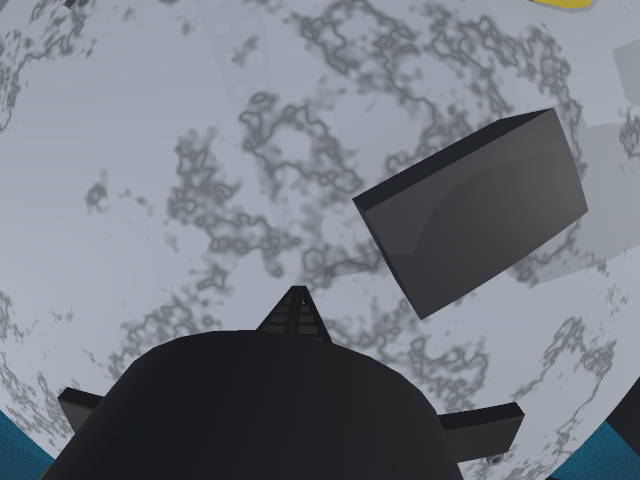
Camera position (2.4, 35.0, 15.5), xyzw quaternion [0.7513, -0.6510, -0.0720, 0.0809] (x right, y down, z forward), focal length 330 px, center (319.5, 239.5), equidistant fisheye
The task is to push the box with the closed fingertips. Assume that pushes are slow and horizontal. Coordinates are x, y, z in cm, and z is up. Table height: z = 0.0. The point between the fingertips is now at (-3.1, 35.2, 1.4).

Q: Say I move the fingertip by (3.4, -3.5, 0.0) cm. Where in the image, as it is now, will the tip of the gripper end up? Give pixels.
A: (388, 229)

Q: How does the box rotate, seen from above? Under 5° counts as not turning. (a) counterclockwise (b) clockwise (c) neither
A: c

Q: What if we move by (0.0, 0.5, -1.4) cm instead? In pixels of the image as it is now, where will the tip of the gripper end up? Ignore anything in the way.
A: (291, 279)

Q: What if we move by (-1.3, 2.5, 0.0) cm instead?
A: (243, 307)

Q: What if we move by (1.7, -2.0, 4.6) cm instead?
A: (360, 300)
